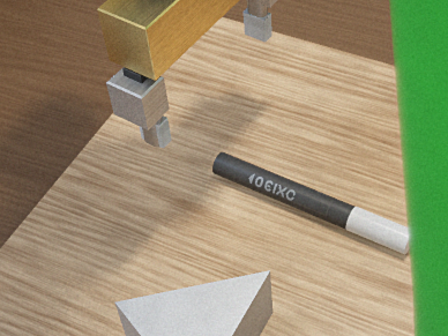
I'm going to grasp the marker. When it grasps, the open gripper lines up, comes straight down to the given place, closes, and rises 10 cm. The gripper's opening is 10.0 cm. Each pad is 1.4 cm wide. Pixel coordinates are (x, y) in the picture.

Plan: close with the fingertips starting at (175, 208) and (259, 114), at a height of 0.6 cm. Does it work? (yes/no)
yes
